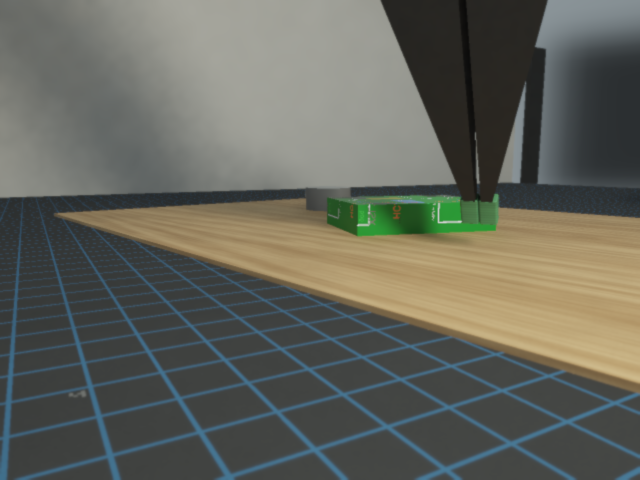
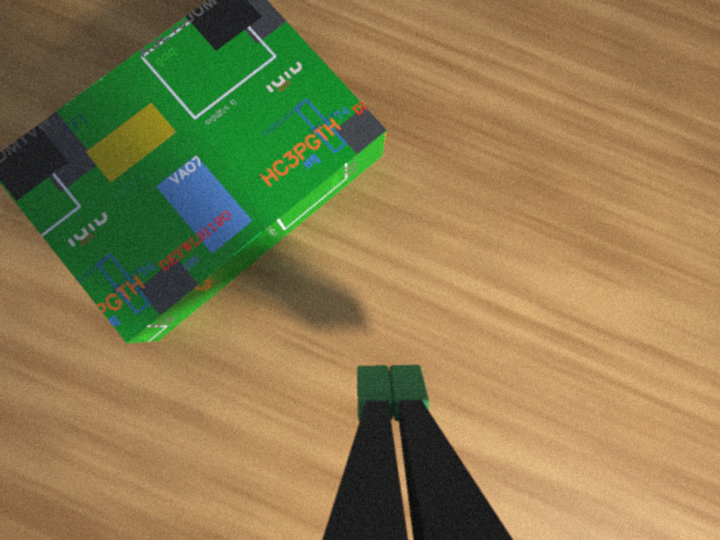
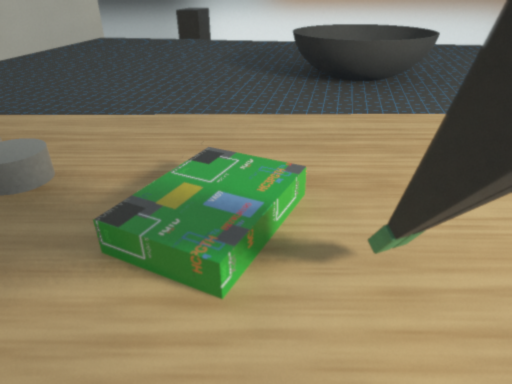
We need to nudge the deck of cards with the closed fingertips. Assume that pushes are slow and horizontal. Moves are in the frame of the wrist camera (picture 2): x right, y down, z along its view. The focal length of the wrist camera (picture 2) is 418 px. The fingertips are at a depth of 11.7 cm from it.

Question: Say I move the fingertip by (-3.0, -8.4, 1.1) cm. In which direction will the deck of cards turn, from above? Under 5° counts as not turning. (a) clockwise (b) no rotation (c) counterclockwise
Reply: c
